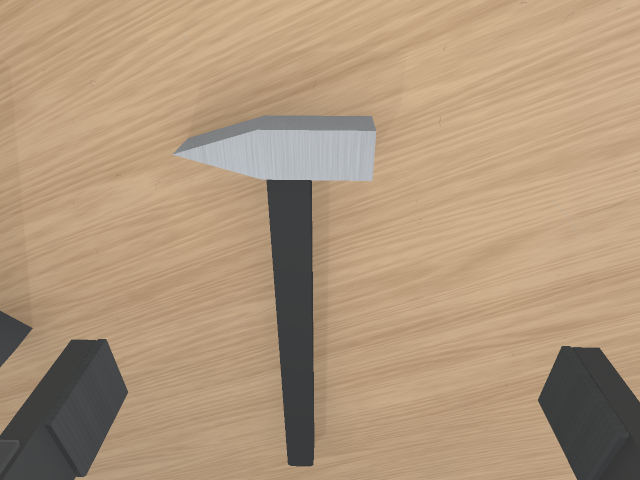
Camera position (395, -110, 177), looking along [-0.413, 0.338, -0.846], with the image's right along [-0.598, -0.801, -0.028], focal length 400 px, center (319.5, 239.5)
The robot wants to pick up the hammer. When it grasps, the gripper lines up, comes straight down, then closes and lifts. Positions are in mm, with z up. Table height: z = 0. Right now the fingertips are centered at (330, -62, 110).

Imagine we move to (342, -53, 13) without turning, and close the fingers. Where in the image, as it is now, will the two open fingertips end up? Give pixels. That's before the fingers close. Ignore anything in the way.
(183, 187) and (420, 188)

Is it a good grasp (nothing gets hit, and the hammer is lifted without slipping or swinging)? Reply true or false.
true

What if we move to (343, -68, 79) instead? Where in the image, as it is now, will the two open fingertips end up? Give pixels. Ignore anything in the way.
(142, 251) and (504, 254)

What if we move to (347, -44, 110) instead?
(19, 357) and (450, 364)

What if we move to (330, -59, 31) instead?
(198, 220) and (453, 221)

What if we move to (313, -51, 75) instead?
(182, 326) and (489, 330)

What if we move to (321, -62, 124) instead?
(120, 434) and (589, 444)

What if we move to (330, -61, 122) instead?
(92, 409) and (567, 419)

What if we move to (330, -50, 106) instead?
(97, 372) and (494, 379)
